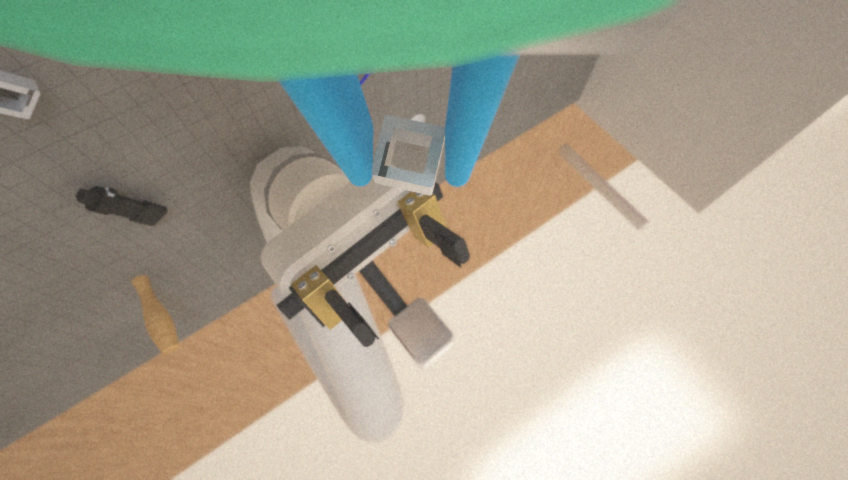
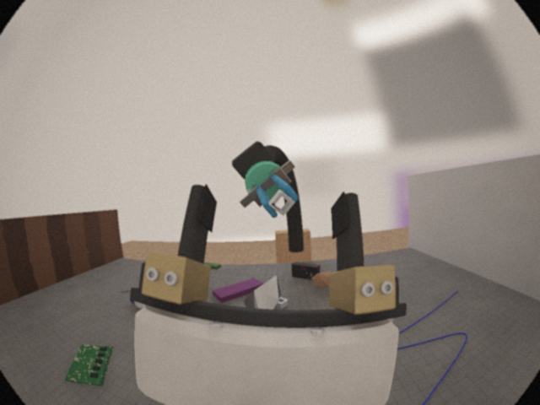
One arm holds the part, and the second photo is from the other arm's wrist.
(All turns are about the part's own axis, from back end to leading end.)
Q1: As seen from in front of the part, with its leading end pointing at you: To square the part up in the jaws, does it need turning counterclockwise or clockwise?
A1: Clockwise

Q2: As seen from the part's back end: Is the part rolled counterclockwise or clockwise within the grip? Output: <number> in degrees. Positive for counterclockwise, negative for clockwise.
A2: -13
